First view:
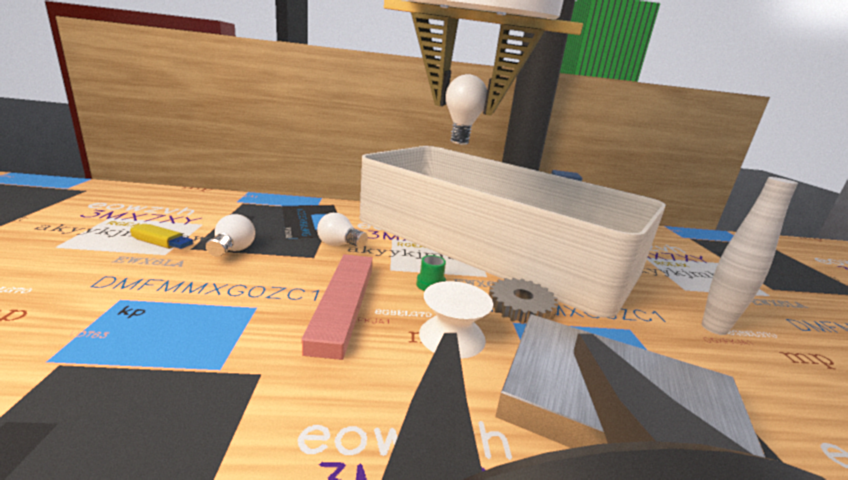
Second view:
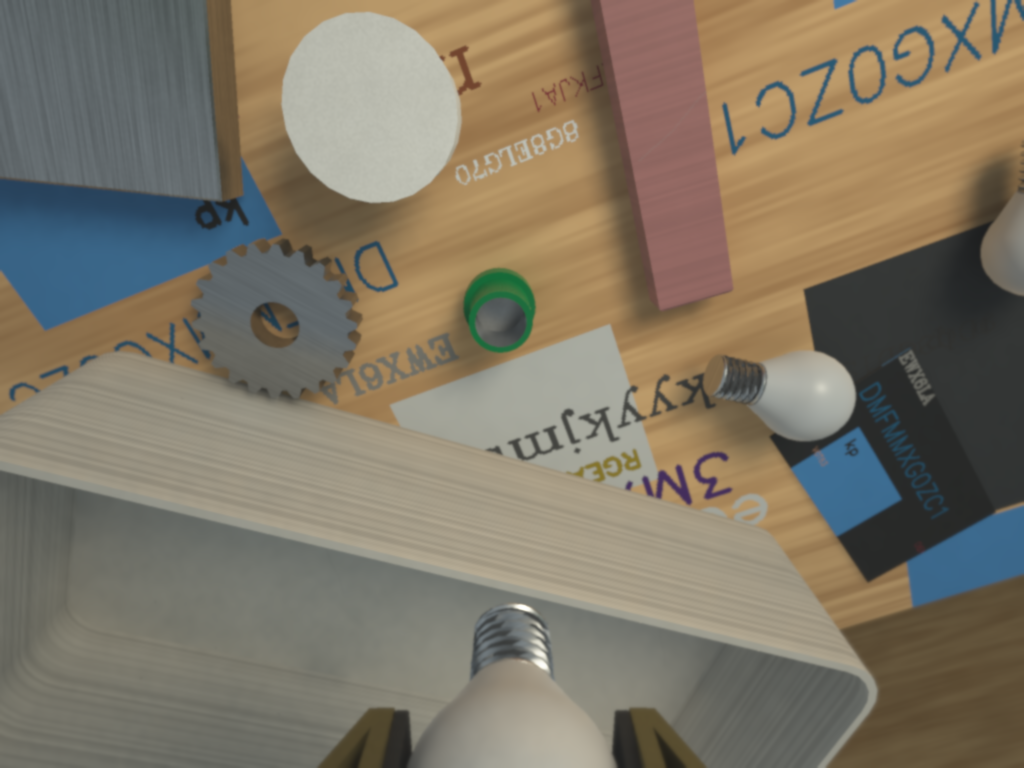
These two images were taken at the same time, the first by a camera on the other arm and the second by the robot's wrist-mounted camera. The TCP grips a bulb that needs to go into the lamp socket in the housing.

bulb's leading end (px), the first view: [459, 141]
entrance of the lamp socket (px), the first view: [433, 260]
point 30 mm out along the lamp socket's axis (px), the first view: [438, 222]
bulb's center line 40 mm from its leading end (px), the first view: [469, 83]
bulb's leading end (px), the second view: [511, 632]
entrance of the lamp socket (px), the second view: [500, 322]
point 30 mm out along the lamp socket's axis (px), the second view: [504, 360]
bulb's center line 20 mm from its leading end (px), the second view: [511, 728]
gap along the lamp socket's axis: 82.3 mm
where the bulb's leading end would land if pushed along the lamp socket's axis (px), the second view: [499, 423]
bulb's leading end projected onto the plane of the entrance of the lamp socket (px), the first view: [445, 244]
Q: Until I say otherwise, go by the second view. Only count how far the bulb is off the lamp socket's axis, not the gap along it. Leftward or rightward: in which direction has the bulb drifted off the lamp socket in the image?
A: Leftward
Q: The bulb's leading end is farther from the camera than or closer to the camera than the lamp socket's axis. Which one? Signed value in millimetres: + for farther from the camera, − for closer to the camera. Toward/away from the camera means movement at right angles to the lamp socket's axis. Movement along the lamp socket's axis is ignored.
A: 32.1
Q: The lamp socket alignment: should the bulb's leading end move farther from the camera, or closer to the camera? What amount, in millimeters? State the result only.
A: closer, 32.1 mm
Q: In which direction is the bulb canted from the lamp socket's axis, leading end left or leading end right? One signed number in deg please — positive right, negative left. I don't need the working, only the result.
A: 2
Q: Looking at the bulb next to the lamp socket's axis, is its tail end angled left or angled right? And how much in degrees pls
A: left, 2°
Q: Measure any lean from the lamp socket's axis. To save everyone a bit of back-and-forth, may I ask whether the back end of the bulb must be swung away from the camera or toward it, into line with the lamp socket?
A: Away
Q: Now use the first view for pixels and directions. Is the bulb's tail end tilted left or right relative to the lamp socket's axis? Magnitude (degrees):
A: right, 1°
